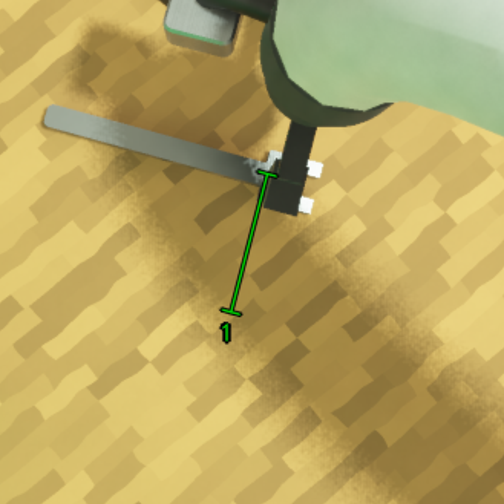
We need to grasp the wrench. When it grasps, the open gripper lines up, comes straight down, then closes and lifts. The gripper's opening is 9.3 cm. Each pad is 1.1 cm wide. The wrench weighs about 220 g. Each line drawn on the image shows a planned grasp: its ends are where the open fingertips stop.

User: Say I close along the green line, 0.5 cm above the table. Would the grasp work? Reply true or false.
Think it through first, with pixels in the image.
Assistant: Open fingertips: [231, 312] and [267, 173]
Way in: a finger hits the wrench at [260, 169].
Answer: false
